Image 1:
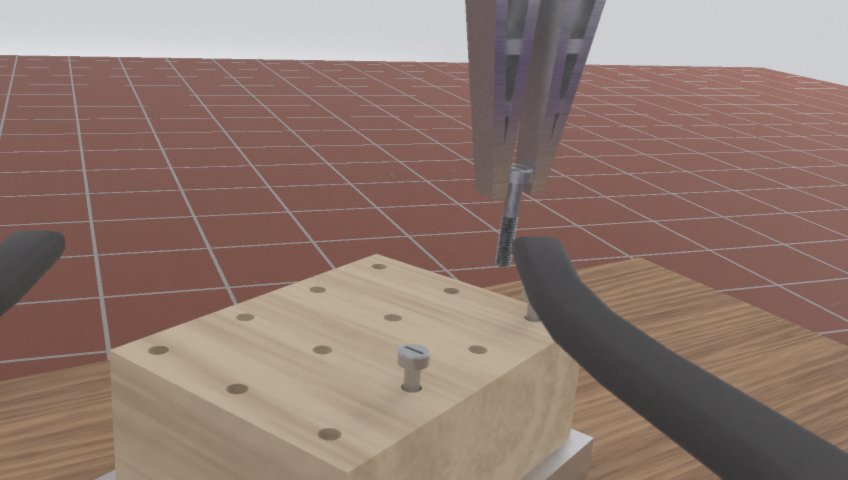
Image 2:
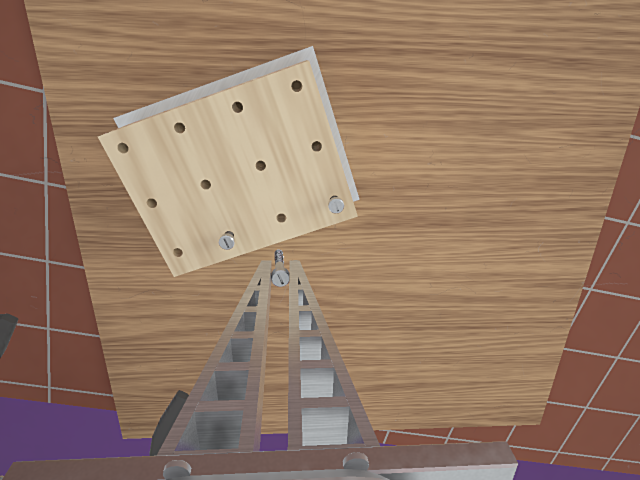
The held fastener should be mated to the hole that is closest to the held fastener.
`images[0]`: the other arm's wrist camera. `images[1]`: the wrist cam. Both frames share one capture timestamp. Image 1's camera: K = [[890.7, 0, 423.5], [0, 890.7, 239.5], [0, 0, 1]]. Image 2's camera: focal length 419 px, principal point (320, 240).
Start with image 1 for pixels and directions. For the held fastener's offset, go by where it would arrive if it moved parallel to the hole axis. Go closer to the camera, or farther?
Farther.
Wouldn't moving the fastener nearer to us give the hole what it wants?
No
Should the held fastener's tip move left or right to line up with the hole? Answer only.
left
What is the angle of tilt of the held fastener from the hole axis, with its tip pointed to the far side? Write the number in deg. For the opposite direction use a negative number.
-2
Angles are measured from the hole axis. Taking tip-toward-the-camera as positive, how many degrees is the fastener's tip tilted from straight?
2 degrees
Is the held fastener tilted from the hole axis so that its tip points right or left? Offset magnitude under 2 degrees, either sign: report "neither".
left
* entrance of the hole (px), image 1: (477, 349)
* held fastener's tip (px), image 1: (502, 265)
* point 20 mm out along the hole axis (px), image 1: (484, 277)
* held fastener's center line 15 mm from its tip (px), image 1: (511, 205)
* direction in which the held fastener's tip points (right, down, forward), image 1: [-0.12, 0.95, 0.29]
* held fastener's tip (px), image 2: (278, 253)
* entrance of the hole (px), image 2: (281, 218)
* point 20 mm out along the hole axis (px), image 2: (280, 233)
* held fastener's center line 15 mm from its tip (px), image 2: (279, 268)
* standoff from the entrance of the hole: 26.0 mm
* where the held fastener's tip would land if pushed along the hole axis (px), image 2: (280, 231)
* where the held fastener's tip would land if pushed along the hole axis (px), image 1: (492, 361)
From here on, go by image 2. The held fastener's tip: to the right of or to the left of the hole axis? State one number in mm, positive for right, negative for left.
-0.2
